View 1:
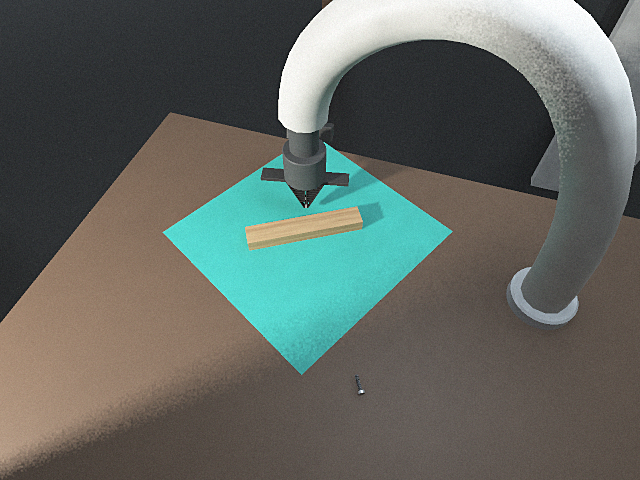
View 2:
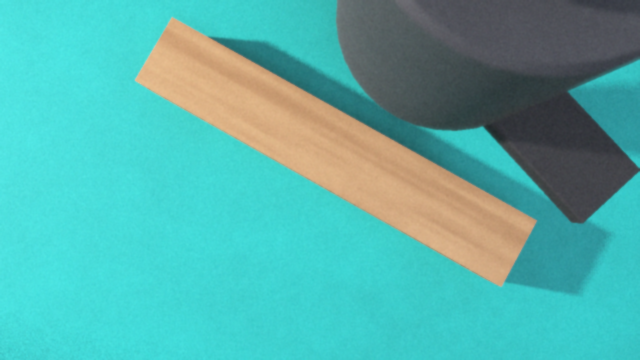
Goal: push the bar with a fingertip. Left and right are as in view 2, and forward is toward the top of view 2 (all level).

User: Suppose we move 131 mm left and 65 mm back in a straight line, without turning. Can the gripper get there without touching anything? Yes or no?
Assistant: No
